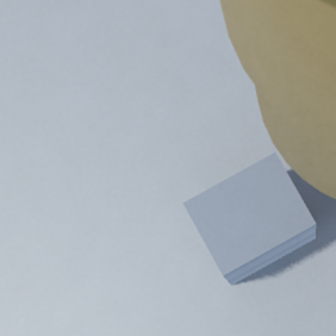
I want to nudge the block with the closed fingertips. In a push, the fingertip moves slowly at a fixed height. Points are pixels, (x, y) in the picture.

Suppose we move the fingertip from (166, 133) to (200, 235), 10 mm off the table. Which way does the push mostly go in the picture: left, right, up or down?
down

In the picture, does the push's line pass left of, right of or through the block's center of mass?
Left of it

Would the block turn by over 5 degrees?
Yes
